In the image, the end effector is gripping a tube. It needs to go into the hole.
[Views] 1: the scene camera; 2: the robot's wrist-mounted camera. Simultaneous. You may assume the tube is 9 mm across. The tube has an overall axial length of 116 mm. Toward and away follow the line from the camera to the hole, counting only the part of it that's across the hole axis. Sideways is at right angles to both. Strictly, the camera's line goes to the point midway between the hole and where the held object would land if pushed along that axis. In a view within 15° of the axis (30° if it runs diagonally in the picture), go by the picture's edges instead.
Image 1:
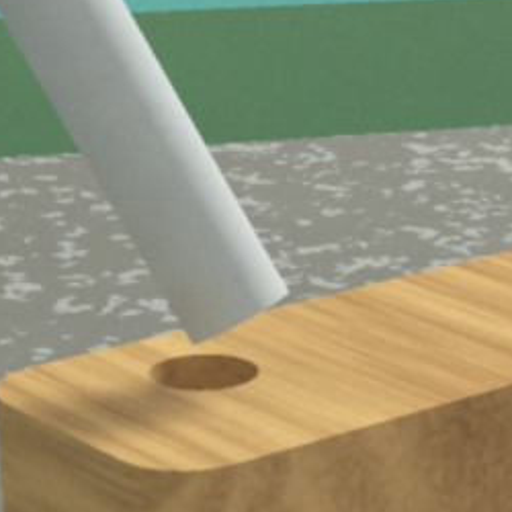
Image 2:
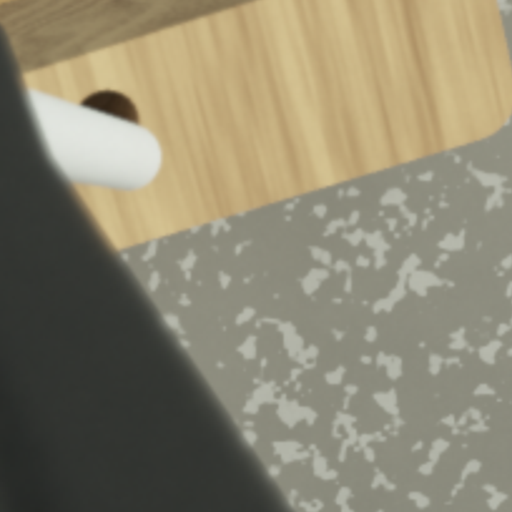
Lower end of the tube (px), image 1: (240, 317)
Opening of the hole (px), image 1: (203, 372)
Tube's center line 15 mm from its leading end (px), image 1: (147, 156)
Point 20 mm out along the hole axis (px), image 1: (194, 139)
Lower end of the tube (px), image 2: (127, 157)
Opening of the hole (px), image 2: (106, 121)
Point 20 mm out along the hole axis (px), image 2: (129, 163)
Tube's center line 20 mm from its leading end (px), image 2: (90, 148)
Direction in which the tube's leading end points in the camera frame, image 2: [0.39, 0.07, 0.92]
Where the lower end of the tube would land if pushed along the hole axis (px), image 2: (121, 145)
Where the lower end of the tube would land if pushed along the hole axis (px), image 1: (242, 381)

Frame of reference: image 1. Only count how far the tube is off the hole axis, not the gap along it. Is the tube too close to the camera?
Yes.

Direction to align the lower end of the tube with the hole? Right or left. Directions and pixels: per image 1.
Left

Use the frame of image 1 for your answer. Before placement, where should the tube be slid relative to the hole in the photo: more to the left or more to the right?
It should be slid more to the left.

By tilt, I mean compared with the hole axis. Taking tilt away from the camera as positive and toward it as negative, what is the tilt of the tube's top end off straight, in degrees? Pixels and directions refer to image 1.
+12°

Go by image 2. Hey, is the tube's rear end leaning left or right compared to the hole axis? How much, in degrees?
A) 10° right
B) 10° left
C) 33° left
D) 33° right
B

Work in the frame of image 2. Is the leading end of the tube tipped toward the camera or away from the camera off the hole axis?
Away

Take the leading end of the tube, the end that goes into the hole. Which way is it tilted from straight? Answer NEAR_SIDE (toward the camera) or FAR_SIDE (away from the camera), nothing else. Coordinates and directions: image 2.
FAR_SIDE
